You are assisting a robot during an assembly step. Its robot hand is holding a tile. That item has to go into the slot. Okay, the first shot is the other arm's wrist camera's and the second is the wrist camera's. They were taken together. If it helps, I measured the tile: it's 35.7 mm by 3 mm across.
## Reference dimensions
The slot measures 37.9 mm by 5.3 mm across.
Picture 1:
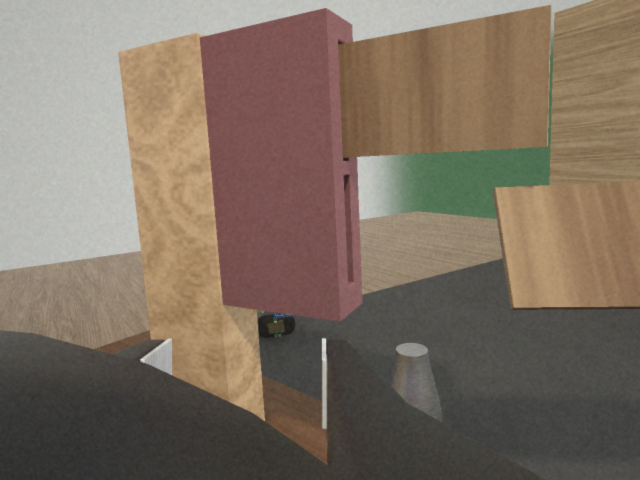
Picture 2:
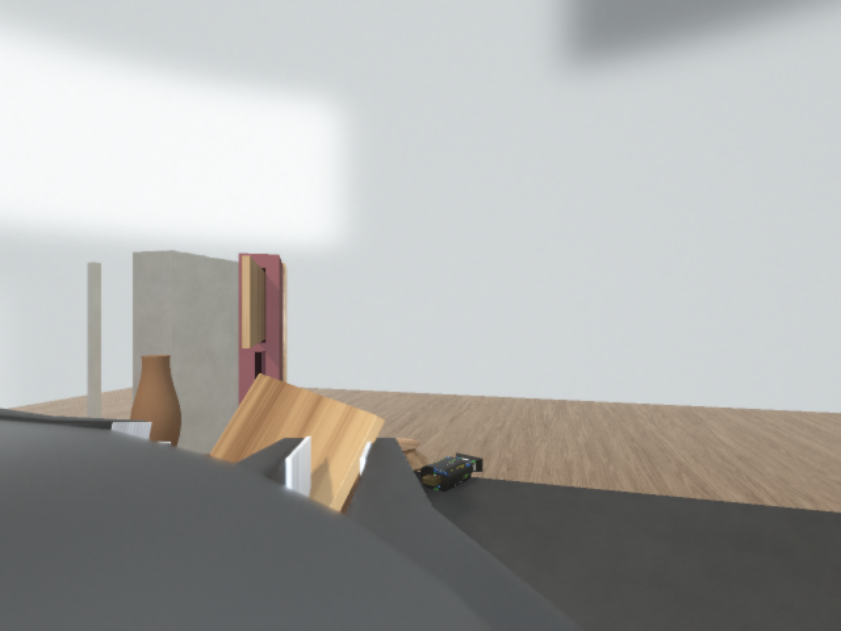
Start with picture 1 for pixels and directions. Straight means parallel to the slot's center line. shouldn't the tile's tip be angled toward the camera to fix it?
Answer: no
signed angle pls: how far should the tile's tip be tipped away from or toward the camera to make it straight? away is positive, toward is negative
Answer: +20°
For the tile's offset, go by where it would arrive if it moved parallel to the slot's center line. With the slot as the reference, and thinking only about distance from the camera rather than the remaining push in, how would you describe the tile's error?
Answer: Closer to the camera than the target
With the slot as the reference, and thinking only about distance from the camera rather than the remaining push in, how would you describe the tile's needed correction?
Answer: Further from the camera
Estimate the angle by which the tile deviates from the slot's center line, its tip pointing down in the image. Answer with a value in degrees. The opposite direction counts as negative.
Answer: +4
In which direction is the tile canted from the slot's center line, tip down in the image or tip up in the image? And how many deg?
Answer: Down, 4°
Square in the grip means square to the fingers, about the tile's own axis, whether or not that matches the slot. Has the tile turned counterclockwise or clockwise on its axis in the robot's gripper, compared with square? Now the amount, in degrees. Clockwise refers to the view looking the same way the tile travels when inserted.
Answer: Clockwise, 32°
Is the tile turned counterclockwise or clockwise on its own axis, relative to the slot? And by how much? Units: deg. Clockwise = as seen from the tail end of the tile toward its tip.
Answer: Clockwise, 32°
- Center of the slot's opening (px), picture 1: (349,230)
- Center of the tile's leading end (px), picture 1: (502,245)
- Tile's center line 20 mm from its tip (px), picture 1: (577,244)
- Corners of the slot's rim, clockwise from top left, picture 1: (344,175), (350,174), (354,282), (348,286)
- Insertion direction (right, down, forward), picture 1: [-0.89, -0.02, 0.46]
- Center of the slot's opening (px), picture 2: (260,389)
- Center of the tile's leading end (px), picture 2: (238,413)
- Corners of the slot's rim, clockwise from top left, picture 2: (254,352), (265,352), (265,426), (254,426)
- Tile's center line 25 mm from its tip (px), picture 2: (255,425)
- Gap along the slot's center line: 48.8 mm
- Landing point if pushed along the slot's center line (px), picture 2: (251,393)
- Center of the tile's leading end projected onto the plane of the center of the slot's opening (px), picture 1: (345,239)
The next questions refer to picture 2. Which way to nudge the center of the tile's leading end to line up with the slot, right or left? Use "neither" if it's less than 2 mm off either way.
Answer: Right
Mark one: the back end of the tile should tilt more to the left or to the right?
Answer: left
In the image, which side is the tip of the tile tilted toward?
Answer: Left
